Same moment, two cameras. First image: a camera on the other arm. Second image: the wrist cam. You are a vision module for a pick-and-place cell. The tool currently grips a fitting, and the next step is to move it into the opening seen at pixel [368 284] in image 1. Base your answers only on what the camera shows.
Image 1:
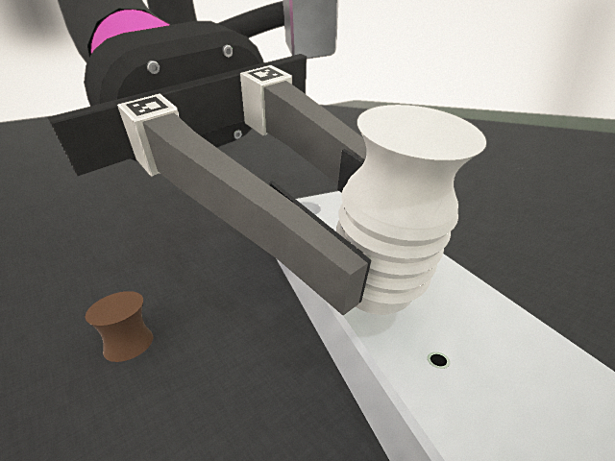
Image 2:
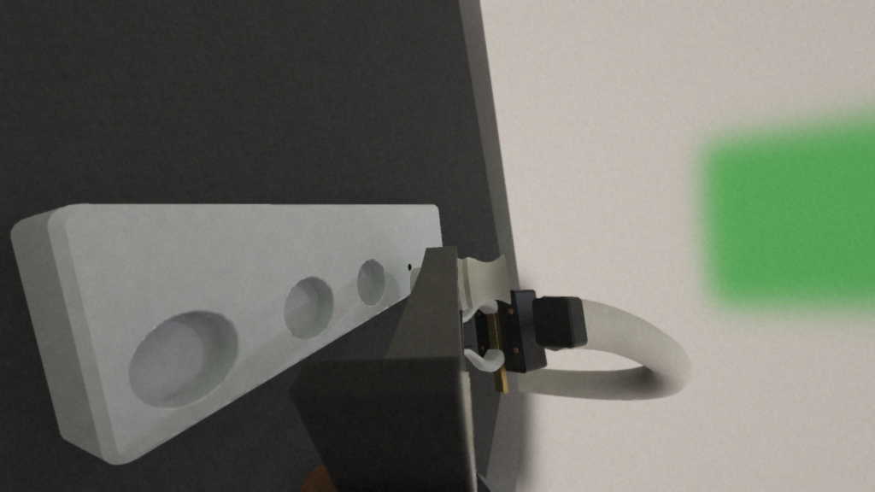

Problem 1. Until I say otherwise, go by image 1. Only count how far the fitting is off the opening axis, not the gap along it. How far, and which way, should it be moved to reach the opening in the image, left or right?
2.1 mm left

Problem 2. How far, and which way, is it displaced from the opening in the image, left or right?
2.1 mm right

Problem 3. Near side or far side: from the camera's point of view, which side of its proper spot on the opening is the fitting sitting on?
Near side

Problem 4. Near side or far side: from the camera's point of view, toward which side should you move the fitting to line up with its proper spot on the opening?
Far side

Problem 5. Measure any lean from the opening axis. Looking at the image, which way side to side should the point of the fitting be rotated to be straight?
Right

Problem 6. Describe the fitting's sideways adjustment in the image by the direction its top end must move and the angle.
Left, 9.1°

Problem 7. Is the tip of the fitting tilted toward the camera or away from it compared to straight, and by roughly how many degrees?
Away from the camera, 12.5°

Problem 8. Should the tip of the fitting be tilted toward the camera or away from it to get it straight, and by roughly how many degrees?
Toward the camera, 12.5°

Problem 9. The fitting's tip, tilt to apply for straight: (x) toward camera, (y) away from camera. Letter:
x
